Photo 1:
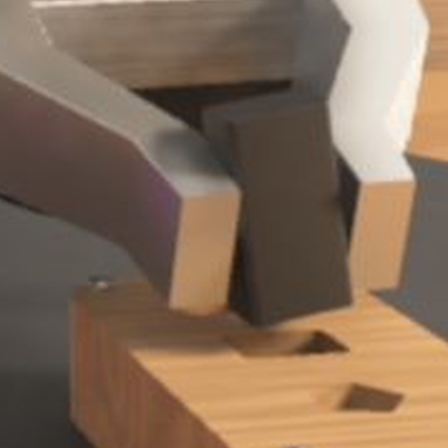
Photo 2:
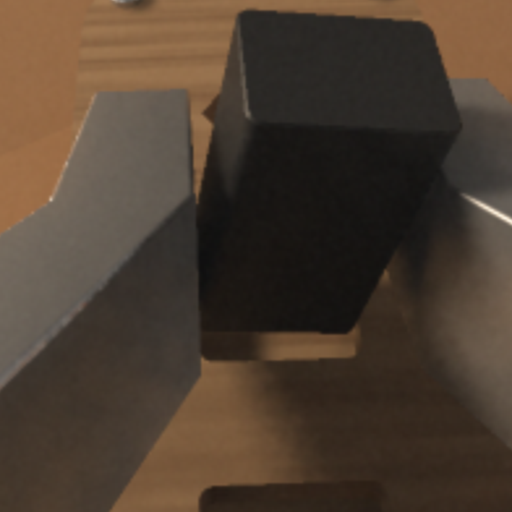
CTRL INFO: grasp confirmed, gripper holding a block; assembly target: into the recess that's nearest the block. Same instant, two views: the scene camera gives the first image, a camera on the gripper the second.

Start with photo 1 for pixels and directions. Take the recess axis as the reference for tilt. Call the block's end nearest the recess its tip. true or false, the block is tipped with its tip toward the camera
false
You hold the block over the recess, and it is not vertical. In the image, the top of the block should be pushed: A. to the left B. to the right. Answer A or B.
B
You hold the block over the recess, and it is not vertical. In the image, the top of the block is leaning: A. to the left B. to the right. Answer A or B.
A
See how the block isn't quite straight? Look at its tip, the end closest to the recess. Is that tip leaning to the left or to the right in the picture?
Right
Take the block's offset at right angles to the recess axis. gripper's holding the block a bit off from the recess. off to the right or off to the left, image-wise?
to the right
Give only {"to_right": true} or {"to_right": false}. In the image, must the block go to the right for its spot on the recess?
{"to_right": false}
